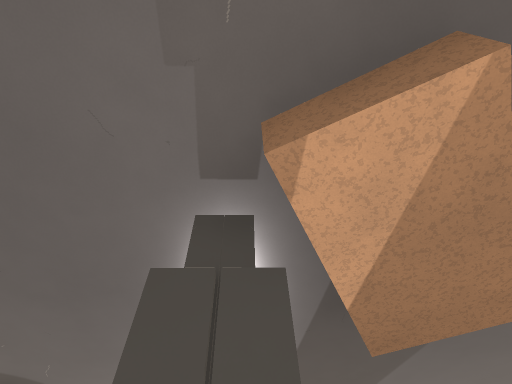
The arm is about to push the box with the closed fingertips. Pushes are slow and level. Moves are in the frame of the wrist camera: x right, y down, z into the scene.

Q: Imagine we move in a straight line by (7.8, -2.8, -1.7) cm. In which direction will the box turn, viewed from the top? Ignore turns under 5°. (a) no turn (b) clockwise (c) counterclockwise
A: b

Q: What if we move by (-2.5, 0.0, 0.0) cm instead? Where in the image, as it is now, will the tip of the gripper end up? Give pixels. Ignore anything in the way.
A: (172, 225)

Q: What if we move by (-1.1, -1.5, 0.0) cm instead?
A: (201, 194)

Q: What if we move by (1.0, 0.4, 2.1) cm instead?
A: (248, 228)
